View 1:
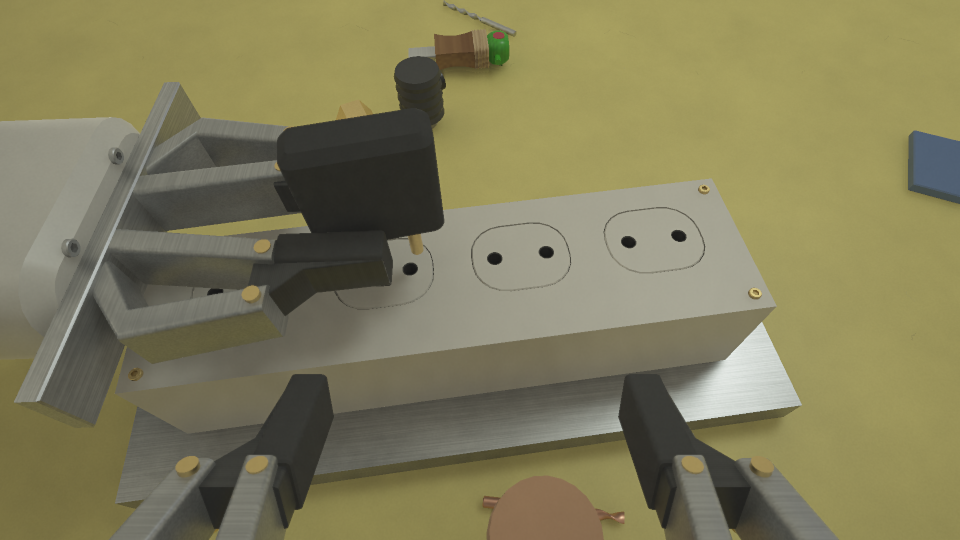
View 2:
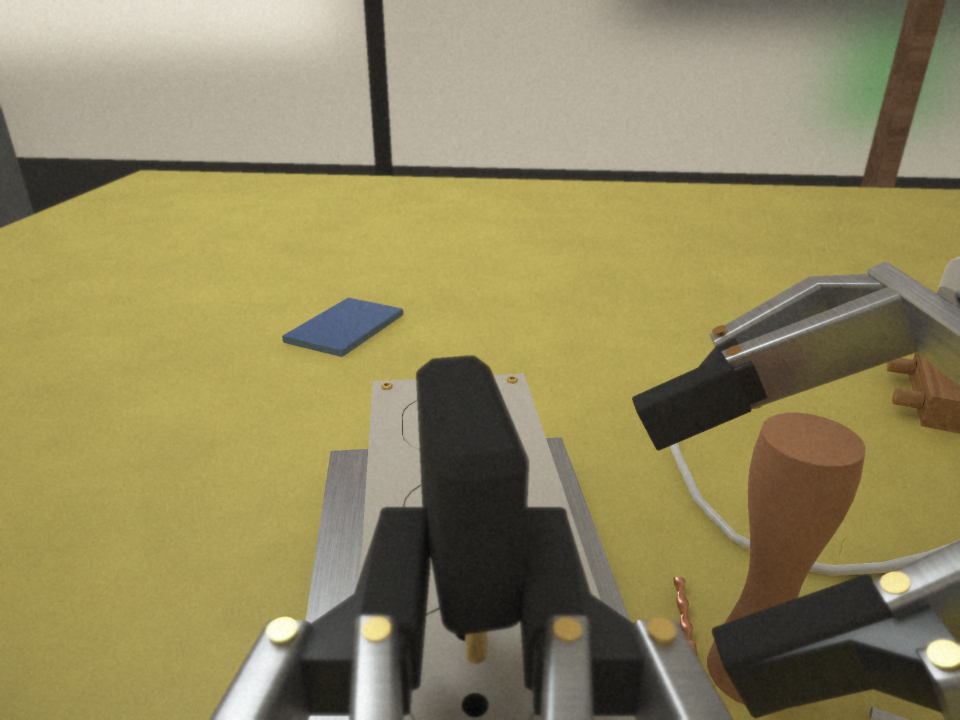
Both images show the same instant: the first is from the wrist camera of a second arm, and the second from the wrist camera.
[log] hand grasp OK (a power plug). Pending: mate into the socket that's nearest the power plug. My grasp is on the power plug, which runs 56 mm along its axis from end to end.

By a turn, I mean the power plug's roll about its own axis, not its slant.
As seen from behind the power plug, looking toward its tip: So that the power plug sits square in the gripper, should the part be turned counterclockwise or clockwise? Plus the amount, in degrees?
10° clockwise
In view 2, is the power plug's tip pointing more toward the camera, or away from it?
Away
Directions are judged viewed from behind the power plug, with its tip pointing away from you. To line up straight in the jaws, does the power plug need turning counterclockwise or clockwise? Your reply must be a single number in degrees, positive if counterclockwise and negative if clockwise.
-10
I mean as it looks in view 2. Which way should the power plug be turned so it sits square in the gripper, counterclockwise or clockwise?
Clockwise
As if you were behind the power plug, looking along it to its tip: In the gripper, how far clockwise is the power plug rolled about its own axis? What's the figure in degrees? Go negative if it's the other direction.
-10
